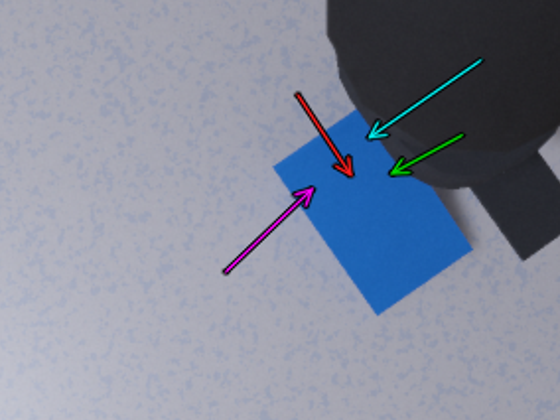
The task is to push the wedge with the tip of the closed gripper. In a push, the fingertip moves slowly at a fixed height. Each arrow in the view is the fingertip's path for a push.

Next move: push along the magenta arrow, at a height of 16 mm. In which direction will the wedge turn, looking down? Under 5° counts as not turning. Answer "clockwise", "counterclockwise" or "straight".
clockwise
